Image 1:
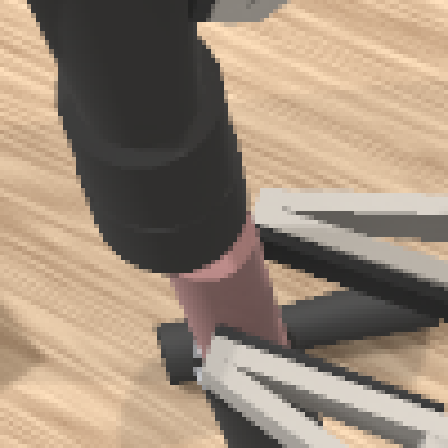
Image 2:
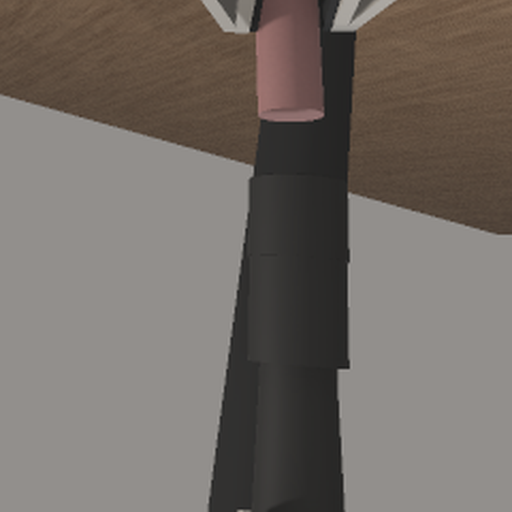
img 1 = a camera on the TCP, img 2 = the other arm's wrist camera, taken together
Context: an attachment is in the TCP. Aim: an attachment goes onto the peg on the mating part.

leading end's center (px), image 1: (169, 202)
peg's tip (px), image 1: (204, 232)
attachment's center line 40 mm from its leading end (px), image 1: (121, 30)
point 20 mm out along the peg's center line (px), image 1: (181, 167)
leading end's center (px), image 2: (297, 180)
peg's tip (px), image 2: (290, 115)
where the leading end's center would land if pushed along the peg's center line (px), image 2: (295, 118)
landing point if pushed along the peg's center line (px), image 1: (181, 234)

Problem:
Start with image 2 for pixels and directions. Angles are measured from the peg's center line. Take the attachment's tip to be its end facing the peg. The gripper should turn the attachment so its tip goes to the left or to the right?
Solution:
So the tip goes to the left.

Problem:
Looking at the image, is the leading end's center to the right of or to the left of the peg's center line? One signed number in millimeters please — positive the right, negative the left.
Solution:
+0.7

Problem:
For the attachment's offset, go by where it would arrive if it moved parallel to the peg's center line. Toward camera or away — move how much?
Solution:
2.3 mm toward the camera.

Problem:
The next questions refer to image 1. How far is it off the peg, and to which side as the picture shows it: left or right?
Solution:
2.3 mm to the left
